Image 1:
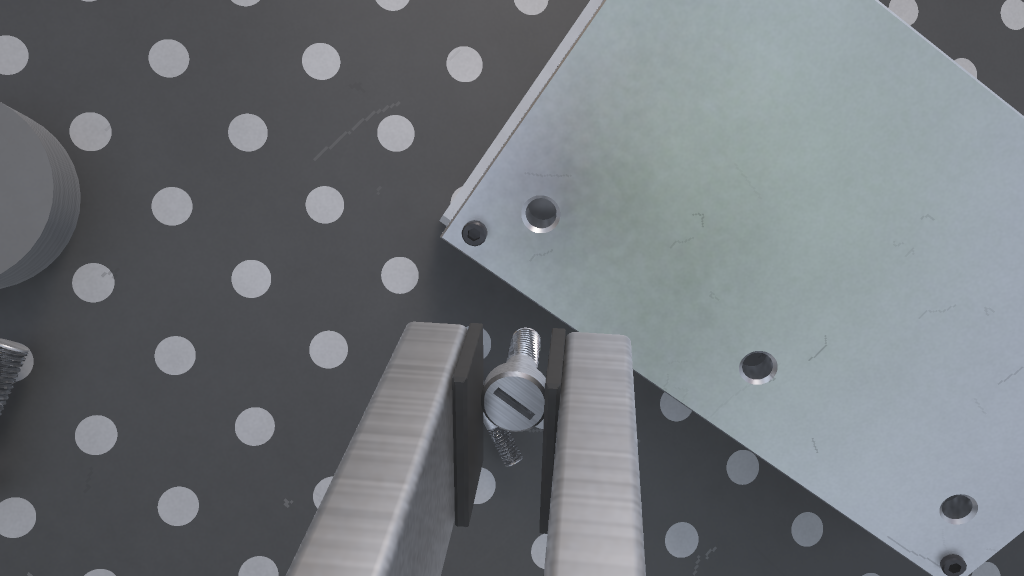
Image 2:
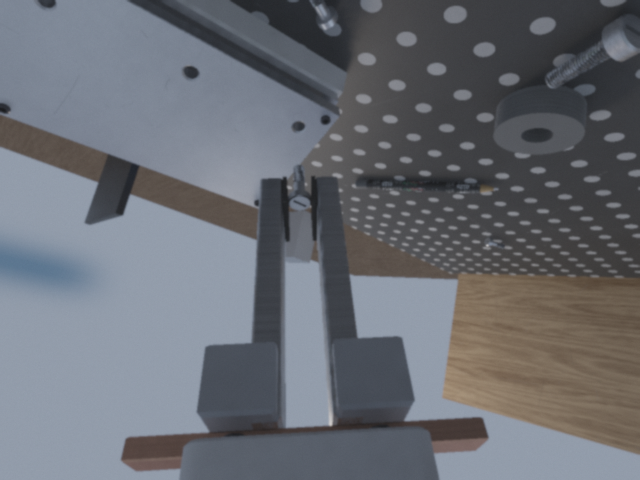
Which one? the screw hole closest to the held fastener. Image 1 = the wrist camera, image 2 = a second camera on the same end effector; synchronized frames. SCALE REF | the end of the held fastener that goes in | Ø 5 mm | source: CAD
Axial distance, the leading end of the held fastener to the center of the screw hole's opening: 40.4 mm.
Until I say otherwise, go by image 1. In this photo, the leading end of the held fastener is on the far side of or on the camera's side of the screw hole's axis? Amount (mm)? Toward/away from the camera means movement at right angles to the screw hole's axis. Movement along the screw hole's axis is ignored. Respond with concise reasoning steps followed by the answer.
Image 1: tip at (526, 340), screw hole at (540, 214)
Image 2: tip at (298, 168), screw hole at (298, 127)
Let g be the gap along the axis, d the offset away from image 1's camera, and s the offset to the right in image 1
s ≈ 2.9 mm
In image 1 it looks 20.4 mm out along the axis: 0.27 g + 0.96 d - 0.03 s = 20.4
In image 2 it looks 17.3 mm out along the axis: 0.62 g - 0.76 d - 0.16 s = 17.3
Solving: g = 40.8 mm, d = 9.9 mm
=> 9.9 mm to the far side
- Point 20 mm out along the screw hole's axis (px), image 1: (532, 243)
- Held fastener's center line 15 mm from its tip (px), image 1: (518, 383)
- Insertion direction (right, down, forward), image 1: [0.11, -0.35, 0.93]
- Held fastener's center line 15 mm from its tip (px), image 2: (299, 193)
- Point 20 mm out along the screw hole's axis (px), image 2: (300, 153)
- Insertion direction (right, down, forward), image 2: [-0.06, -0.81, 0.58]
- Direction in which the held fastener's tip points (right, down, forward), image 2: [-0.05, -0.81, 0.58]
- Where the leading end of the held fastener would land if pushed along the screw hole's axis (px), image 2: (296, 110)
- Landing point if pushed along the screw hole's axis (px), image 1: (543, 261)

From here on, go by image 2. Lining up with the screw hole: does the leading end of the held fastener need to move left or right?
Right

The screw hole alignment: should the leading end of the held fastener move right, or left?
Right
